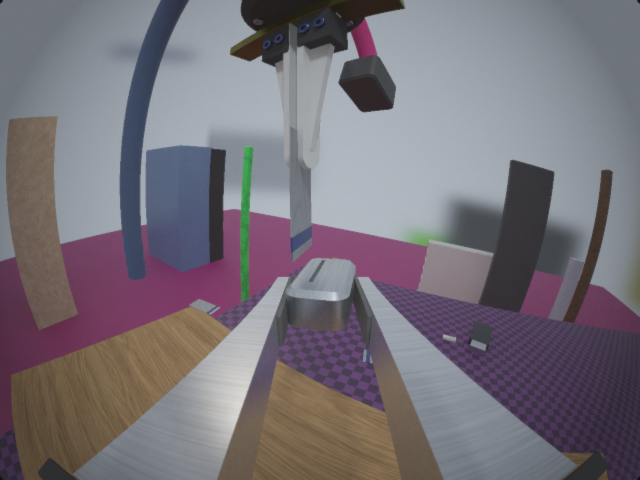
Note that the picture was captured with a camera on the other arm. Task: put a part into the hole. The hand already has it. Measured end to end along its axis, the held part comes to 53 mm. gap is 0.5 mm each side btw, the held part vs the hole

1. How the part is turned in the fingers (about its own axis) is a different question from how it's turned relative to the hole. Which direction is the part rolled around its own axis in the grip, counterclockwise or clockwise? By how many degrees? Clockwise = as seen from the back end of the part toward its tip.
Counterclockwise, 21°
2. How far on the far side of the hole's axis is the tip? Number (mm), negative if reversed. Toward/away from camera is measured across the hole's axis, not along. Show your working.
Tip at (302, 252), hole at (317, 269)
Gap along the axis ≈ 7.9 mm
Pushed straight in, it lands at (303, 268)
Its miss has a component of 0.8 px farther from the camera
Scale that way ≈ 0.74 px/mm
Offset = 0.8 / 0.74 = 1.1 mm
Answer: 1.1
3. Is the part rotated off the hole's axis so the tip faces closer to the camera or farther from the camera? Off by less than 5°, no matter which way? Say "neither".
neither
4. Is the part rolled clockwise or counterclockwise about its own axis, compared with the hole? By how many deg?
Clockwise, 2°
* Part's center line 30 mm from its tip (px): (301, 185)
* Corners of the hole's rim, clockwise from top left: (321, 259), (325, 260), (312, 281), (307, 281)
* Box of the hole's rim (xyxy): [307, 259, 325, 281]
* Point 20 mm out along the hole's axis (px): (317, 226)
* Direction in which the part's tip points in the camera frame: [0.00, 0.97, 0.23]
